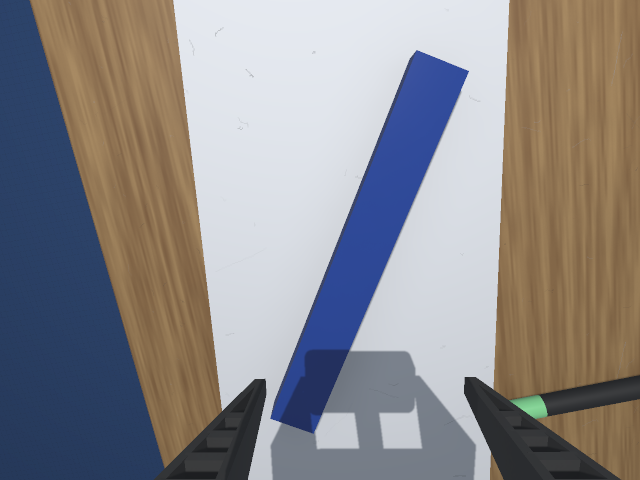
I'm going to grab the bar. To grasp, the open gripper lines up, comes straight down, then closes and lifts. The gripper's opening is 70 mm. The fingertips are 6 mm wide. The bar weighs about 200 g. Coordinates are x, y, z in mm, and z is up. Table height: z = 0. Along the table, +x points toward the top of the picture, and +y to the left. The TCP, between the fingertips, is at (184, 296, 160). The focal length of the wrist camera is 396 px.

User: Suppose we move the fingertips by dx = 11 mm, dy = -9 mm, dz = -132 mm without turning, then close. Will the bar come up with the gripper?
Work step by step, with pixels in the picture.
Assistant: Open fingertips: (310, 260) and (414, 258)
Their height above the table: 28 mm
Way in: clear.
Between the pads: nothing. They close 5 mm short of it.
Answer: No.

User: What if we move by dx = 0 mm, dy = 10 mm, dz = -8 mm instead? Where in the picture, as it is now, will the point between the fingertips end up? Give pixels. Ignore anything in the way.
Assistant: (336, 373)

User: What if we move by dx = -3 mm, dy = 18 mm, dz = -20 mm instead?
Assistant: (315, 365)

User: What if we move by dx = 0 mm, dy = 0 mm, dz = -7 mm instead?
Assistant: (362, 375)

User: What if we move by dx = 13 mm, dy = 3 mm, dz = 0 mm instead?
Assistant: (355, 352)

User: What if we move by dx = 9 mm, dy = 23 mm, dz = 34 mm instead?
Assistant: (288, 426)

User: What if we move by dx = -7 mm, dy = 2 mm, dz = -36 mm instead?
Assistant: (353, 353)

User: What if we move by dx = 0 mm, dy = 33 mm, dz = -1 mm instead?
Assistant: (272, 382)
